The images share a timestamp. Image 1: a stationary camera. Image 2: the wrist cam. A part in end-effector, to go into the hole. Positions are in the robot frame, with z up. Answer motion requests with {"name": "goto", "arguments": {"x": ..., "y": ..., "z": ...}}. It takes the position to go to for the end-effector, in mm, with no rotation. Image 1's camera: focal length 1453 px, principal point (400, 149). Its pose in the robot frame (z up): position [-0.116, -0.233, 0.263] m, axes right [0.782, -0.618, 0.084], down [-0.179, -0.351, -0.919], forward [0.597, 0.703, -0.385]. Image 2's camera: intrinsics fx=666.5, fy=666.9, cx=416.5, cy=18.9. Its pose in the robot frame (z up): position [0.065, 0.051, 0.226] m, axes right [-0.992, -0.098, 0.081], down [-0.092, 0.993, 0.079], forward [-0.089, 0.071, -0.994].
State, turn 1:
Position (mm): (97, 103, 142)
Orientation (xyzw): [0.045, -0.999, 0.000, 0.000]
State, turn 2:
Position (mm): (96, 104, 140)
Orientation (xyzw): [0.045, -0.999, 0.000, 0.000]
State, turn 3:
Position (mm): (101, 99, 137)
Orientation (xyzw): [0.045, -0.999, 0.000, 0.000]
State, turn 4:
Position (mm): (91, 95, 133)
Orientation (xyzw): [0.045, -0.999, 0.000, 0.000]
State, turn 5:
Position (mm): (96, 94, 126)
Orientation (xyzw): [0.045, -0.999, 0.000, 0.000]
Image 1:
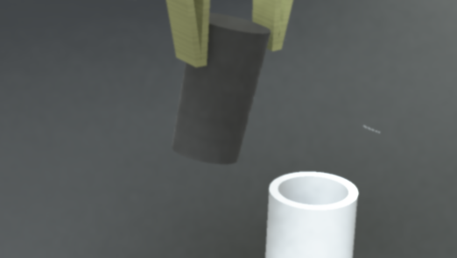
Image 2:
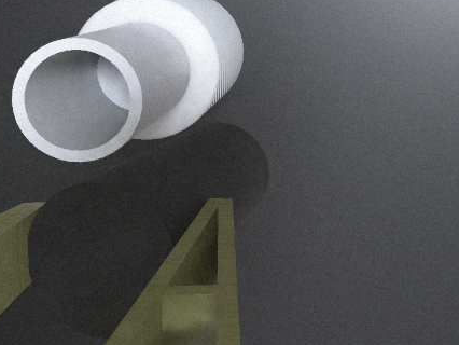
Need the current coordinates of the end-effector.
(96, 94, 126)

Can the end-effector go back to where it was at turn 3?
{"name": "goto", "arguments": {"x": 101, "y": 99, "z": 137}}

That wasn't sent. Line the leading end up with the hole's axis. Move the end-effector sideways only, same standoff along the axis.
{"name": "goto", "arguments": {"x": 130, "y": 86, "z": 126}}
